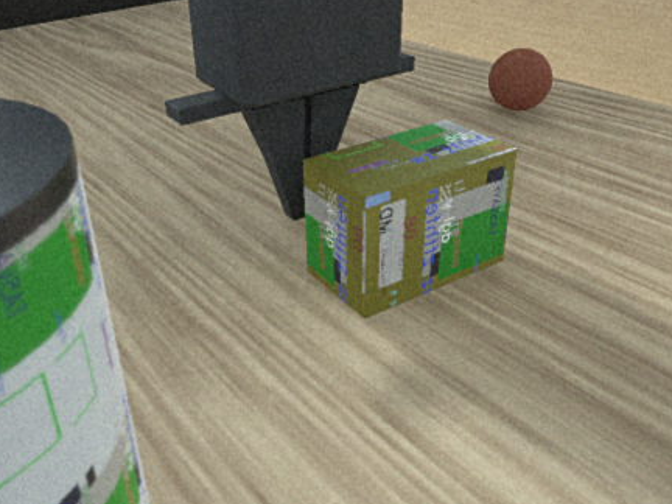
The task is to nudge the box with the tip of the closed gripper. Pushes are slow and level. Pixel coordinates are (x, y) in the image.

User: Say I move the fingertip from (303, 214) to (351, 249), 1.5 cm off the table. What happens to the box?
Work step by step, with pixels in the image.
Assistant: In the image, it goes mostly right.
The center of mass is at (407, 212). Projected to the push's height, it's at (406, 233).
The push's line passes below the center of mass.
Pushing right, below the center of mass, turns it counterclockwise.
Answer: It slides, and turns counterclockwise by about 20° (seen from above).
